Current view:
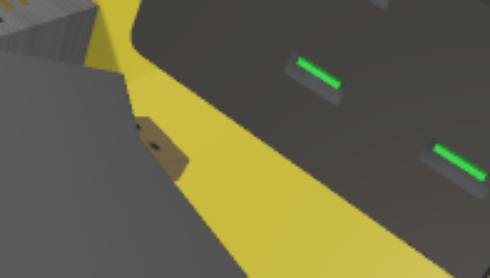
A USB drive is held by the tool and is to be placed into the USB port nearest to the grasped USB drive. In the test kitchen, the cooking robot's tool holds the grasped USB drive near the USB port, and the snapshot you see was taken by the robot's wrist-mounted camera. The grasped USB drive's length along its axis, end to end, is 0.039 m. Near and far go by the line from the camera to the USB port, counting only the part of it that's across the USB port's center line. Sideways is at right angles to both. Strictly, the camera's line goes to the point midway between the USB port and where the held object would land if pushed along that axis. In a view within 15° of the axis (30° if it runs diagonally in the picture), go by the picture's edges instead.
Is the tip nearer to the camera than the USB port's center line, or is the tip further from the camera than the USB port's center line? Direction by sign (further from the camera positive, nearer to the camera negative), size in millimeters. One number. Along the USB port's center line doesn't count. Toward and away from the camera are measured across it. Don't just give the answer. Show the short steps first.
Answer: Tip at x=164, y=148, USB port at x=314, y=78
Gap along the axis ≈ 44.2 mm
Pushed straight in, it lands at x=297, y=79
Its miss has a component of 15.2 px further from the camera
Scale that way ≈ 4.28 px/mm
Offset = 15.2 / 4.28 = 3.6 mm
Answer: 3.6
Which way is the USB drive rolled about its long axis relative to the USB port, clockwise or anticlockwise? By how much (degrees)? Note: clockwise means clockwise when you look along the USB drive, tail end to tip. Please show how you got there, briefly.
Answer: Across its tip, its midline runs from x=158, y=158 to x=170, y=137
Matched to the USB port, that would run from x=158, y=158 to x=170, y=137
So it's rolled about 0°
Answer: 0°
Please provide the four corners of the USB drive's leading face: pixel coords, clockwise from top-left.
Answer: x=150, y=116, x=191, y=160, x=179, y=181, x=138, y=137
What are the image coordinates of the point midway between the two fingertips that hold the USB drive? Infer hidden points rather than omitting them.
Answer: x=28, y=136
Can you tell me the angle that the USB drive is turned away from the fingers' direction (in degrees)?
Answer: 63°
